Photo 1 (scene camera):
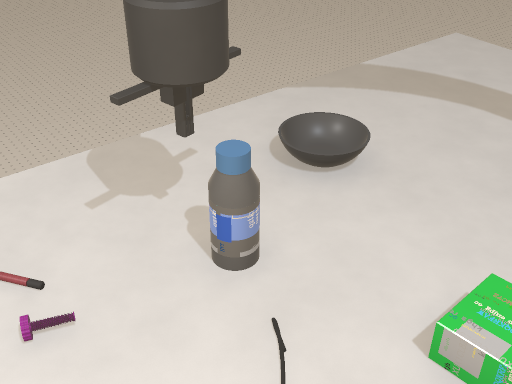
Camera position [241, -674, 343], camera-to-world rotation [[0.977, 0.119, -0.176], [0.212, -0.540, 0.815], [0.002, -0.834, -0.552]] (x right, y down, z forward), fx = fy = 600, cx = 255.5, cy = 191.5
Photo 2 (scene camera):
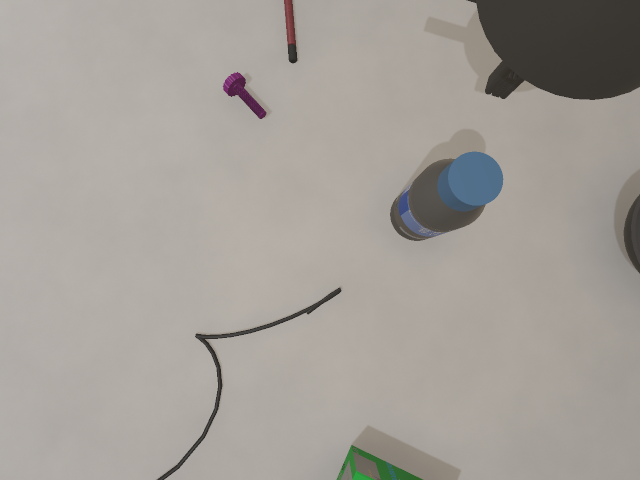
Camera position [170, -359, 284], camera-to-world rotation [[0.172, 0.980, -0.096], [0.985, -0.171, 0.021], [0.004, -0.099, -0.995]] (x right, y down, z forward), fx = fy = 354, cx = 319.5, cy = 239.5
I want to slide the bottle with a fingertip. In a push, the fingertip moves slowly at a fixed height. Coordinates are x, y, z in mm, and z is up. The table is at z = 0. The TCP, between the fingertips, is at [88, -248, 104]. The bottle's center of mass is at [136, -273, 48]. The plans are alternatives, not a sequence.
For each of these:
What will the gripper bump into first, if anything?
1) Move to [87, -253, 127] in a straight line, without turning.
Nothing
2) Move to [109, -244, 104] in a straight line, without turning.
Nothing
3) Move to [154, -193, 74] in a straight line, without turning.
Nothing
